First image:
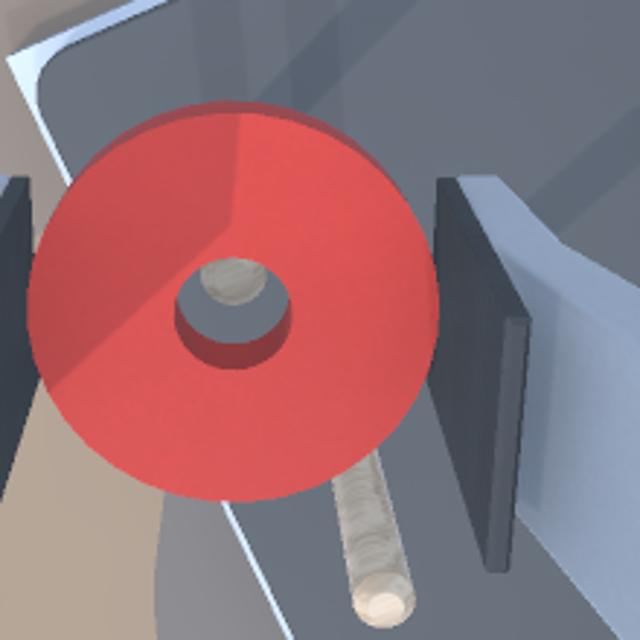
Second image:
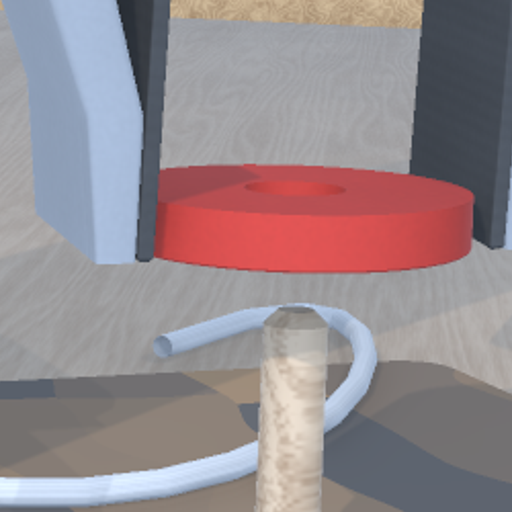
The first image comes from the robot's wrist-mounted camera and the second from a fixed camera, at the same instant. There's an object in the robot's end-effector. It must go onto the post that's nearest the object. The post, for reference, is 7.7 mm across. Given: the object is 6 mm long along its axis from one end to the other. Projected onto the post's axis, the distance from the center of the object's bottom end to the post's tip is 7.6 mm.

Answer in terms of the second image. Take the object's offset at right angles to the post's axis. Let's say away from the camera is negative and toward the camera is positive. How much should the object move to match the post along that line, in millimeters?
+1.4 mm
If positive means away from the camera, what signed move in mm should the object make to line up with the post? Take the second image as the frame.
-1.4 mm
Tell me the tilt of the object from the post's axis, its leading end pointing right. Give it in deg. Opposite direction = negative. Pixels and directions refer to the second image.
0
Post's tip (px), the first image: (233, 278)
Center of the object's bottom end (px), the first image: (233, 291)
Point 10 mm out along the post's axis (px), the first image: (234, 313)
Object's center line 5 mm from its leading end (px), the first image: (233, 309)
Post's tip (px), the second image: (296, 309)
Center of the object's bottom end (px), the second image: (293, 243)
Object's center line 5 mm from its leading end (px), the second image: (294, 200)
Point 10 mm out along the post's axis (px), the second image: (300, 224)
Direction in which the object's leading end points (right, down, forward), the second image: [-0.04, 1.00, 0.09]
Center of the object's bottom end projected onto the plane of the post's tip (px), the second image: (290, 307)
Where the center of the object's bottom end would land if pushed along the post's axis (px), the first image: (232, 266)
